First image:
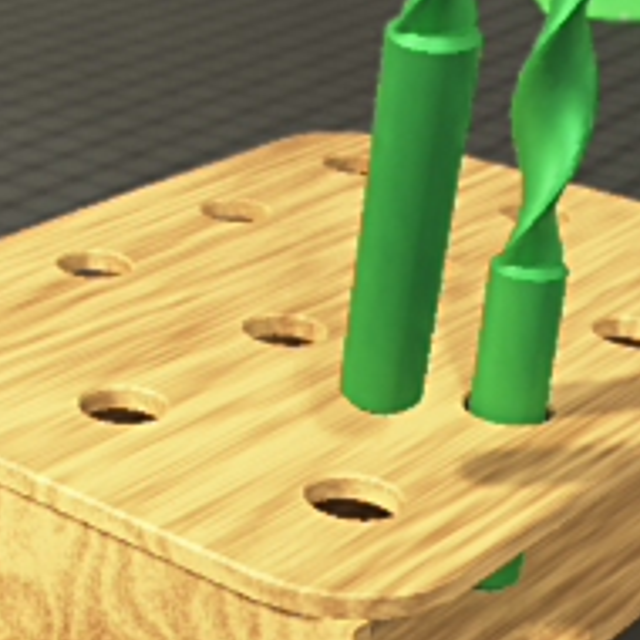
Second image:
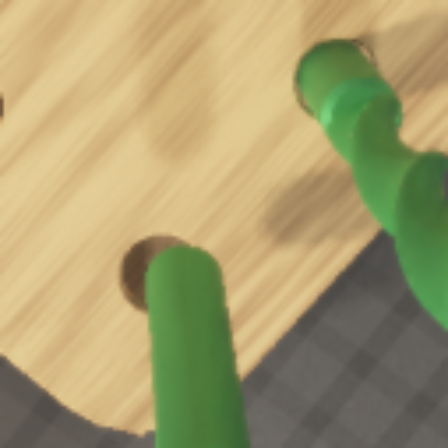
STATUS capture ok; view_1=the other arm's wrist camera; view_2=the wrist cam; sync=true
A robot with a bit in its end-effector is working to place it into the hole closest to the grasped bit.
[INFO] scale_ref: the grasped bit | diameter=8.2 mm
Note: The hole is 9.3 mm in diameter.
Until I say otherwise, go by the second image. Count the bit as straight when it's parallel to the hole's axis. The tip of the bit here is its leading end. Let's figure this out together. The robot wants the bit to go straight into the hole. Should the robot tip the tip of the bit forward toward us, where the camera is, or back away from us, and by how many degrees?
Back away from us, 8 degrees.

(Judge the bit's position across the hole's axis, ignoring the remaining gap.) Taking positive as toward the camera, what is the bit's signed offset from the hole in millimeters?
+2.9 mm

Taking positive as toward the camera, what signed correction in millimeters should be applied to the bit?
-2.9 mm

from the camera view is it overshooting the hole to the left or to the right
to the right
